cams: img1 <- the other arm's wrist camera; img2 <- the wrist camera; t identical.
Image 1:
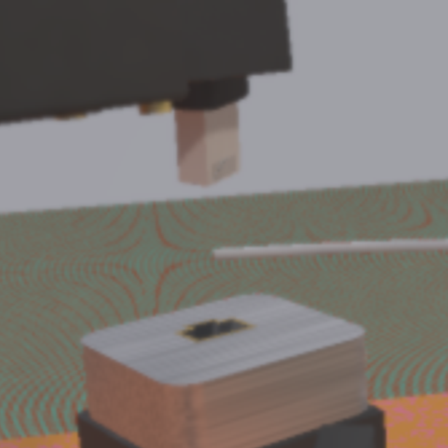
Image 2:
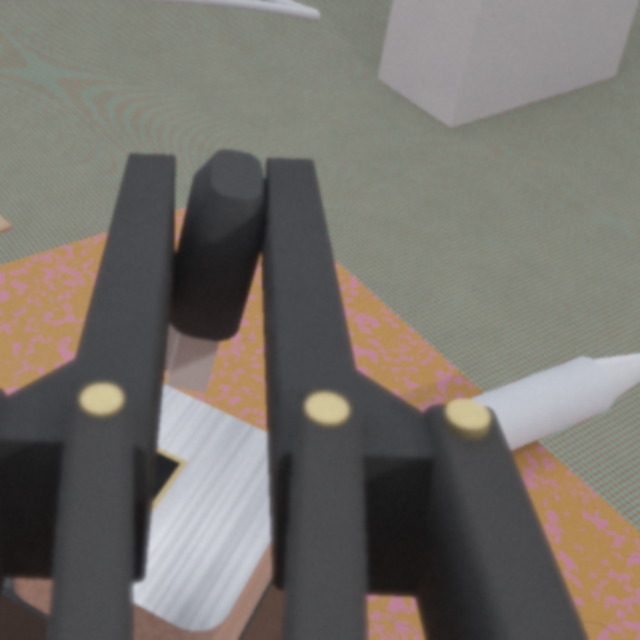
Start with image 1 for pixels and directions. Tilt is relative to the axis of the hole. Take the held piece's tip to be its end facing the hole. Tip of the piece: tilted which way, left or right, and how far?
2° to the left

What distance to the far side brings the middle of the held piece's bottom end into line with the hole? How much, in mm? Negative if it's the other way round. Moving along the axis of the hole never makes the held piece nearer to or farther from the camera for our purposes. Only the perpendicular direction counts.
6

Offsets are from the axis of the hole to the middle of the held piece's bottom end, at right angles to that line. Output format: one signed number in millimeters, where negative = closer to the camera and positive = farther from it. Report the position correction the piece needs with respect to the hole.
6

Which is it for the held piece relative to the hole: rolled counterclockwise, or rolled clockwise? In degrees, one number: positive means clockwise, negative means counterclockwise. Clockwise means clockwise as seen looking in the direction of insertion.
-26

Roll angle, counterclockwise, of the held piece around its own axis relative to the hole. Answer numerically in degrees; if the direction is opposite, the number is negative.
26

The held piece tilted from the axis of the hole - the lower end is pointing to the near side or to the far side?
far side

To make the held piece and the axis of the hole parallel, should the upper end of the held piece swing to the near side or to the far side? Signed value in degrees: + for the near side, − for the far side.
-6
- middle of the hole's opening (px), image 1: x=215, y=329
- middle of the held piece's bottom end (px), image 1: x=210, y=177
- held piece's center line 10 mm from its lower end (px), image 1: x=207, y=126
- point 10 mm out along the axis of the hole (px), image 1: x=211, y=282
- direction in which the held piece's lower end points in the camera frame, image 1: [-0.01, 0.92, 0.39]
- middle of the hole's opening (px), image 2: x=148, y=476
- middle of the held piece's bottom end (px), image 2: x=187, y=363
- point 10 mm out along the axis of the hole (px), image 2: x=153, y=438
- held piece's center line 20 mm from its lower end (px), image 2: x=209, y=279
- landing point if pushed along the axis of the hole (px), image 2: x=171, y=496
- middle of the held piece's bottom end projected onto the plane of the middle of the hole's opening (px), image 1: x=223, y=337
